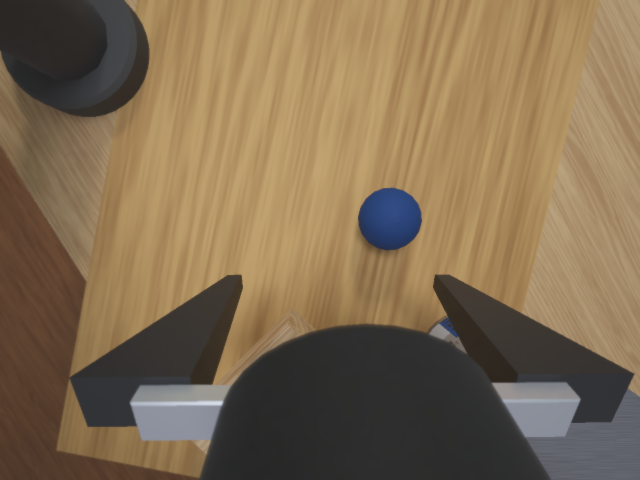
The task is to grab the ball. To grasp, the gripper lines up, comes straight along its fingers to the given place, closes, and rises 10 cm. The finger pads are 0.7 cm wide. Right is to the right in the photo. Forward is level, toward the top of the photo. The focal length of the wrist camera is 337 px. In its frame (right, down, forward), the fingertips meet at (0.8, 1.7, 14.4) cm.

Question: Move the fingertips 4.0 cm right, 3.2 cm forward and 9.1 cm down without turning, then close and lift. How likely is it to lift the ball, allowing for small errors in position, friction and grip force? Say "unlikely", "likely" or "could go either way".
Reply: likely

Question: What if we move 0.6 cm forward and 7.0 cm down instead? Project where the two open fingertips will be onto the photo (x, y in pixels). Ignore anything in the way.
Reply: (266, 252) and (395, 252)

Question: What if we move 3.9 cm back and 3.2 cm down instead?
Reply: (256, 344) and (411, 343)

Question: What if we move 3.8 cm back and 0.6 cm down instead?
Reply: (246, 361) and (427, 360)

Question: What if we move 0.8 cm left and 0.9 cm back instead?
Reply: (223, 303) and (414, 302)
